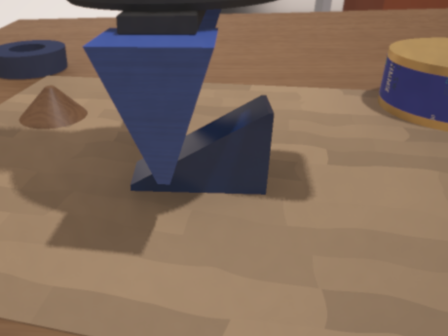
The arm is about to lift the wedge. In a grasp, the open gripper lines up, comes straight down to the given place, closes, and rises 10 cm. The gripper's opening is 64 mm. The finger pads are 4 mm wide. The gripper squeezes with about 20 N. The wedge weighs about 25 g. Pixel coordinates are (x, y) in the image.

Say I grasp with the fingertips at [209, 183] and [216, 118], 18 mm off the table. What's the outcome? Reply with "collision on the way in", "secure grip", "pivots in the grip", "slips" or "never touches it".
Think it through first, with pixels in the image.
Way in: clear.
The fingers overlap it by 9 mm from their tips.
Width at the pads: 22 mm
Once gripped, the pads press on it about 5° from head-on.
Weight: about 25 g
Center of mass: [216, 155], 1 mm horizontally from the middle of where it's gripped
The pads can hold that.
Answer: secure grip
